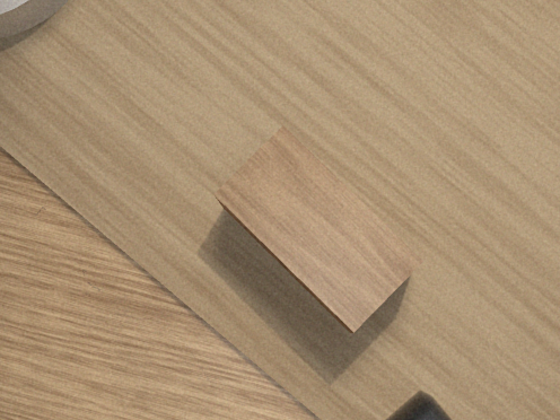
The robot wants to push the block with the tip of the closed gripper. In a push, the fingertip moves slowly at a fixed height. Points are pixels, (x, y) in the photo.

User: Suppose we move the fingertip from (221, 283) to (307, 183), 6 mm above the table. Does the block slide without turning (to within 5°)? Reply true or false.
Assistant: false
